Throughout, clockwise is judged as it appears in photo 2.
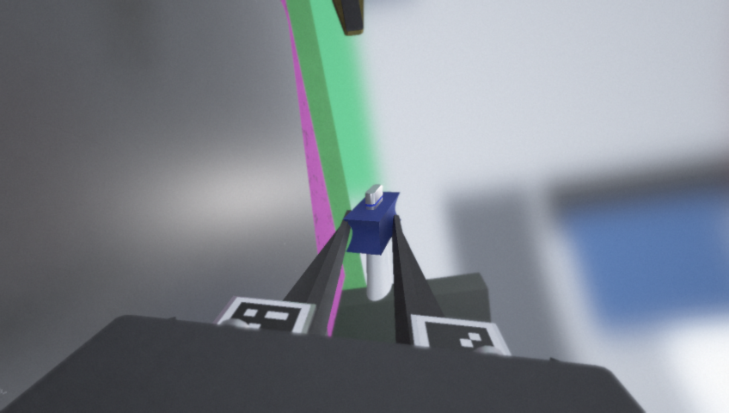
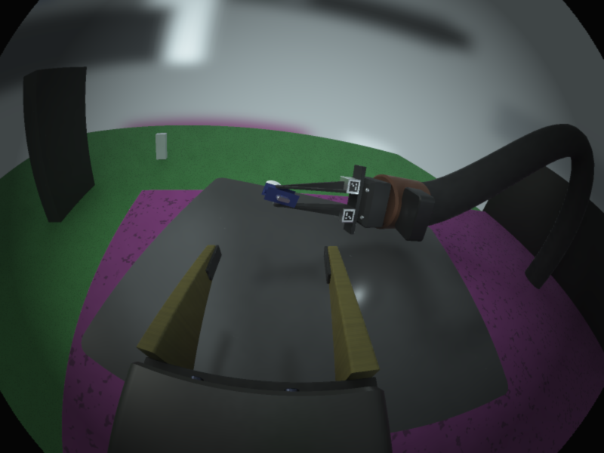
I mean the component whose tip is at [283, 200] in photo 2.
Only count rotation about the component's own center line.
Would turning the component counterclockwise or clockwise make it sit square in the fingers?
counterclockwise

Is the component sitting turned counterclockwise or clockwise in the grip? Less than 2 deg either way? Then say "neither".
clockwise
